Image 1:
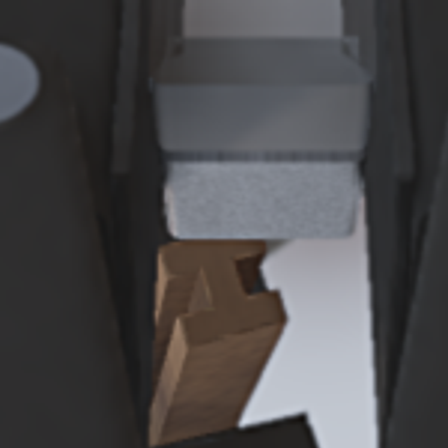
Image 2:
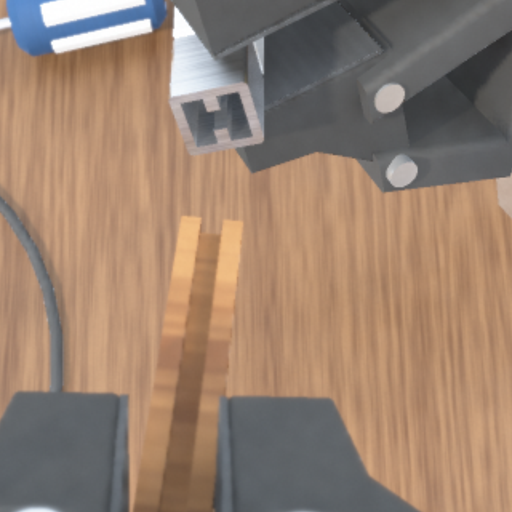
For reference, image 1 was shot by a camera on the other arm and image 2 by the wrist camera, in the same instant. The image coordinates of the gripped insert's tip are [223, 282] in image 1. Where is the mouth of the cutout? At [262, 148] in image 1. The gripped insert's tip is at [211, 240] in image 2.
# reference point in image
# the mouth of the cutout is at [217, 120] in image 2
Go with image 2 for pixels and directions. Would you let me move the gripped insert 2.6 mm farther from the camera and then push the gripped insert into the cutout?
No. Swing the gripped insert's rear end 4° right and 5° farther from the camera, pivoting on its leading end. Twist it 17° counterclockwise, as seen from its rear end. Then make that move, and push it straight in.
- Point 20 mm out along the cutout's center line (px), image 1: [262, 256]
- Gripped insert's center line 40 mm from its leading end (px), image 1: [181, 405]
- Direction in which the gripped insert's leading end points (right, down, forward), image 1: [0.10, -0.46, -0.88]
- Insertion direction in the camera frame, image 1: [0.00, -0.50, -0.87]
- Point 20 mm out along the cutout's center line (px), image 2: [213, 231]
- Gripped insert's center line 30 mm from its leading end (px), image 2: [183, 443]
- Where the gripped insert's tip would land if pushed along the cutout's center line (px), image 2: [215, 104]
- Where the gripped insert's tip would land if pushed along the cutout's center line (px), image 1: [216, 156]

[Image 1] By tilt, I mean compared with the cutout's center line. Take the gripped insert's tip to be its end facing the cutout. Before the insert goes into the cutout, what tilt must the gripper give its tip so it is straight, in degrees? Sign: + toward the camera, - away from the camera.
-2°

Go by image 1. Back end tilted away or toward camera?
away

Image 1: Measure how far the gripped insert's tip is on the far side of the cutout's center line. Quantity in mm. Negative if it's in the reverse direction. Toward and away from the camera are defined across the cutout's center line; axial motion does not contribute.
-0.4
